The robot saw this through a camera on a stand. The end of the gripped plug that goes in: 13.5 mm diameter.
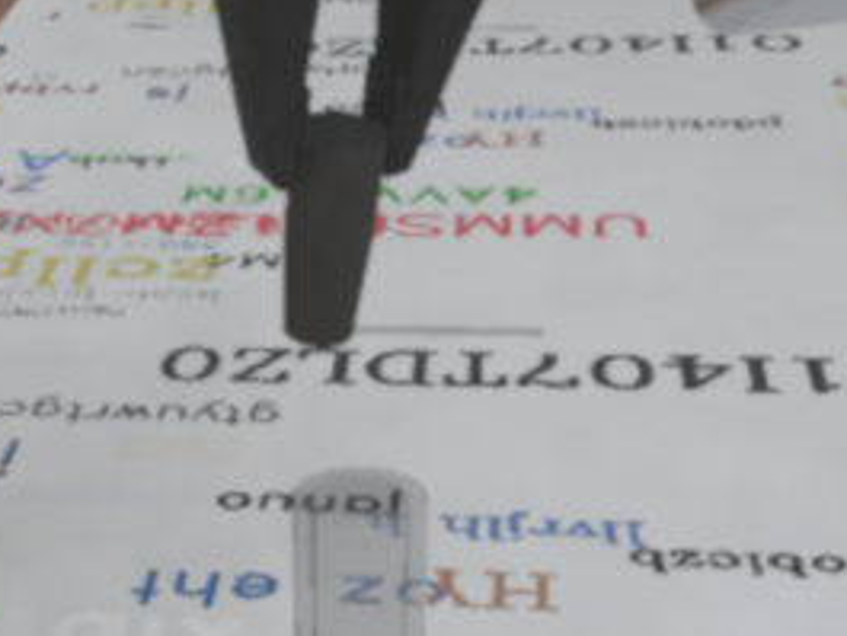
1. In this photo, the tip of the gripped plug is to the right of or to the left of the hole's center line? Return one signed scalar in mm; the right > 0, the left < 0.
-6.2
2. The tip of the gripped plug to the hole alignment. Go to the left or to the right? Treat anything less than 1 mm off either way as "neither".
right
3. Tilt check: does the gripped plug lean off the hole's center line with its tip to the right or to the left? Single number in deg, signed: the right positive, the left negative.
-6
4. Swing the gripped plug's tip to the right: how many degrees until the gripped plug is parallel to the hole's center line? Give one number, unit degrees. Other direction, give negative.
+6
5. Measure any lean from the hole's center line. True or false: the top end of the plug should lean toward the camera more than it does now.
False
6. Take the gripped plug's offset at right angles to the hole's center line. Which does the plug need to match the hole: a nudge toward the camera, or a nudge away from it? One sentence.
It needs a nudge toward the camera.
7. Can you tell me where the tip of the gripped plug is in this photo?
(317, 330)
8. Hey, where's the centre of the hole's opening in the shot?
(359, 496)
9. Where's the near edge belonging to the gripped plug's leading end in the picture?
(317, 347)
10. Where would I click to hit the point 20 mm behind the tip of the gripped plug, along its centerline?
(330, 213)
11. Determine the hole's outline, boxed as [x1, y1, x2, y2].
[311, 474, 407, 518]
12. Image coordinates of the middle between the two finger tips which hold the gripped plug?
(329, 171)
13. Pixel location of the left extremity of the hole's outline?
(311, 496)
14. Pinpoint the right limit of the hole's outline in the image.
(408, 495)
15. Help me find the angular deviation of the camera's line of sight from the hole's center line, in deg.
63
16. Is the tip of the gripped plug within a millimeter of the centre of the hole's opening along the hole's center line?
no
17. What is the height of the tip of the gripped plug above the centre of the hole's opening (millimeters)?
13.5
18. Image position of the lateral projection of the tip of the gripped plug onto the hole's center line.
(360, 411)
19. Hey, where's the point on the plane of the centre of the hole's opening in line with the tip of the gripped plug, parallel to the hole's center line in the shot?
(318, 409)
